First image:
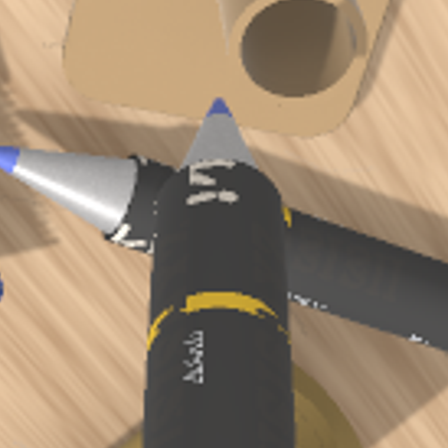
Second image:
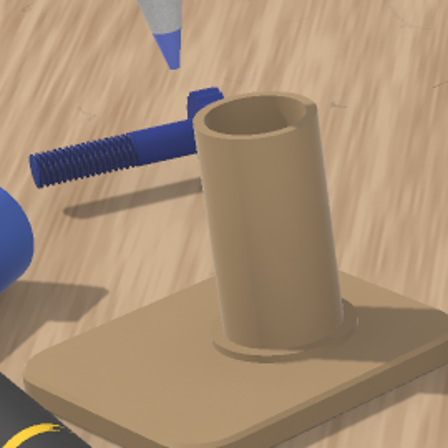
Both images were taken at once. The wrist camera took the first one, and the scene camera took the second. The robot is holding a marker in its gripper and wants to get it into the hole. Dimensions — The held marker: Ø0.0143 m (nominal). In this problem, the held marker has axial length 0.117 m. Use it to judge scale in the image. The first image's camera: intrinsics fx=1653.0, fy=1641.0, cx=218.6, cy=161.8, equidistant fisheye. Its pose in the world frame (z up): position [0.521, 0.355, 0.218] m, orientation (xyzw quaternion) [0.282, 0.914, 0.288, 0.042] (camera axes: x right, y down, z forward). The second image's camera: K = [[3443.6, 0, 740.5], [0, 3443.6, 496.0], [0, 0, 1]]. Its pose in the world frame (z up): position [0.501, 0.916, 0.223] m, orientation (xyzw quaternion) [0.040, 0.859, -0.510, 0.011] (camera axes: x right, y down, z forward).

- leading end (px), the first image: (219, 102)
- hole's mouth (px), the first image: (298, 47)
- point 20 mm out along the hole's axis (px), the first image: (320, 132)
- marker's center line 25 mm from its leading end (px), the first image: (219, 219)
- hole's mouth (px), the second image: (255, 115)
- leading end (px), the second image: (174, 68)
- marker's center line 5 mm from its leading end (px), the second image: (167, 34)
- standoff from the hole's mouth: 7 mm
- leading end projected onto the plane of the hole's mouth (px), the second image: (181, 113)
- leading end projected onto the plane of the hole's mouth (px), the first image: (214, 74)
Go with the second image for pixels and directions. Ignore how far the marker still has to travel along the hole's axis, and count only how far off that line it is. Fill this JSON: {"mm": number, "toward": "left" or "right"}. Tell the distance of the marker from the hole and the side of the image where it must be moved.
{"mm": 10, "toward": "right"}
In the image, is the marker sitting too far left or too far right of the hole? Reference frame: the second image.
Left
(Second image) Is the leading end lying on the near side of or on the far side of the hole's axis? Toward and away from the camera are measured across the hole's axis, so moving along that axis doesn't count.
far side
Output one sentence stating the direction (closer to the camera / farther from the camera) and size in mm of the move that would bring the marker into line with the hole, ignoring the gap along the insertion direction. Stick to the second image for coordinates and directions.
Move it 4 mm closer to the camera.
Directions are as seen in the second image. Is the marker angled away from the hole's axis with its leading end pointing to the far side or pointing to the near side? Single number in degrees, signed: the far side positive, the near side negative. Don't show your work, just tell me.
-3.3
